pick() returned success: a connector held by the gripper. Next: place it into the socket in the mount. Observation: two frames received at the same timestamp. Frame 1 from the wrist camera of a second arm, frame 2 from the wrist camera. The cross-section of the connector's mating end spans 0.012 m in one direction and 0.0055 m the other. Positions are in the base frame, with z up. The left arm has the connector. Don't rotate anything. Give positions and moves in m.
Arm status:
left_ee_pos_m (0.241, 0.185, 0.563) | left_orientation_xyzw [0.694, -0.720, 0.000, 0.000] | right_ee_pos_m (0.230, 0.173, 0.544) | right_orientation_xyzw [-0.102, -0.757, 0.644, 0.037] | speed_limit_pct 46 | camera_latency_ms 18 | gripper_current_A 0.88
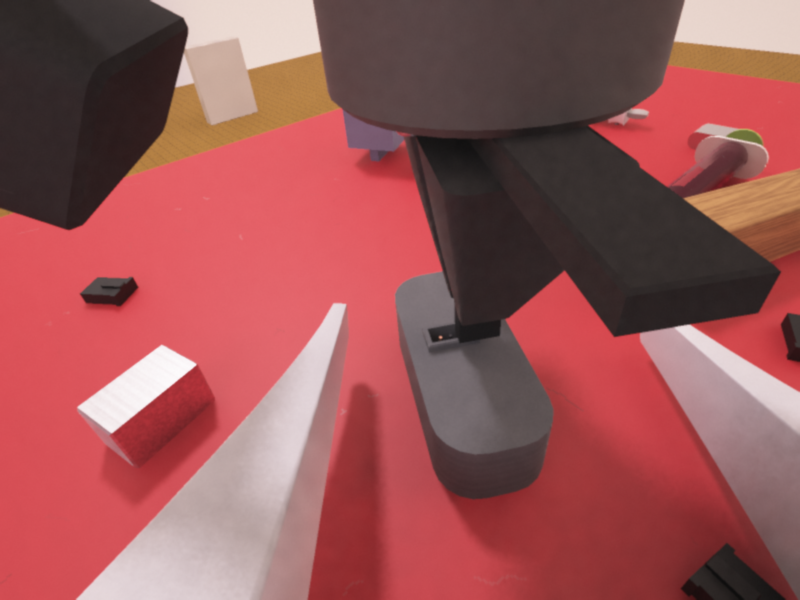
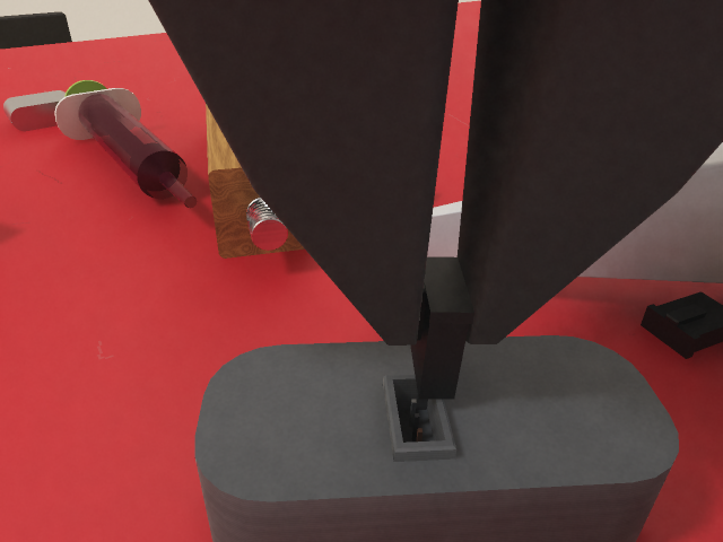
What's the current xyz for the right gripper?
(0.230, 0.173, 0.544)
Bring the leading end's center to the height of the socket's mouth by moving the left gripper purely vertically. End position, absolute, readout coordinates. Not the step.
(0.241, 0.185, 0.563)
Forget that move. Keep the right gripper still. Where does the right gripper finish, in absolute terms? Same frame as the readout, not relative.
(0.230, 0.173, 0.544)
